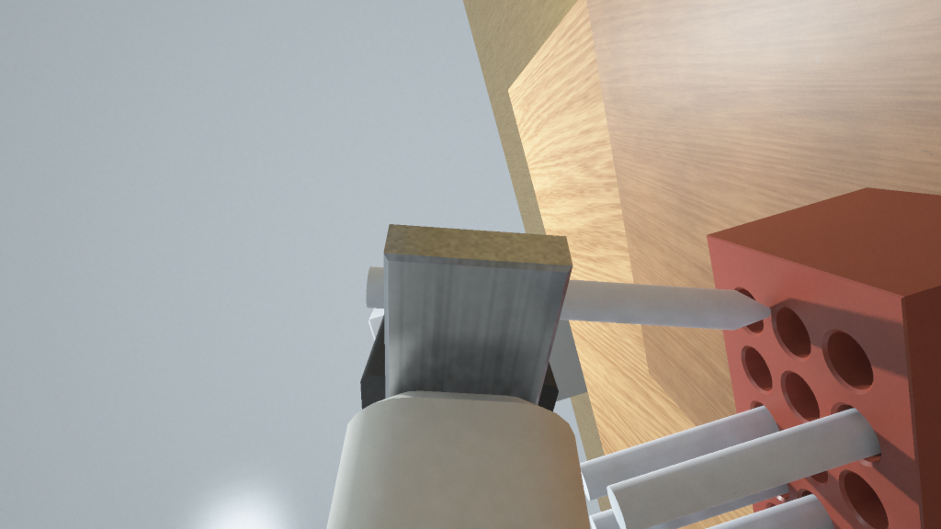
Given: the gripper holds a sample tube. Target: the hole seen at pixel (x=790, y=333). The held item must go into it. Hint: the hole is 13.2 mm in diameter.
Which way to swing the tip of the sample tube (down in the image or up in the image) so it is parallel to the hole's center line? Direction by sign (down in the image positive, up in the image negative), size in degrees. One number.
-19
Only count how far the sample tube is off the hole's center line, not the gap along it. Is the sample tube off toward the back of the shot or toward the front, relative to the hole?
Toward the back
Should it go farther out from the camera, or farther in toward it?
Farther in toward the camera, 5 mm.
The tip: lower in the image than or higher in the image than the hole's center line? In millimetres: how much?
7 mm higher
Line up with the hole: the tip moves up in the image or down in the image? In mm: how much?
7 mm down
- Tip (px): [768, 312]
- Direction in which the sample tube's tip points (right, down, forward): [1.00, 0.07, 0.05]
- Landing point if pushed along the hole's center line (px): [770, 311]
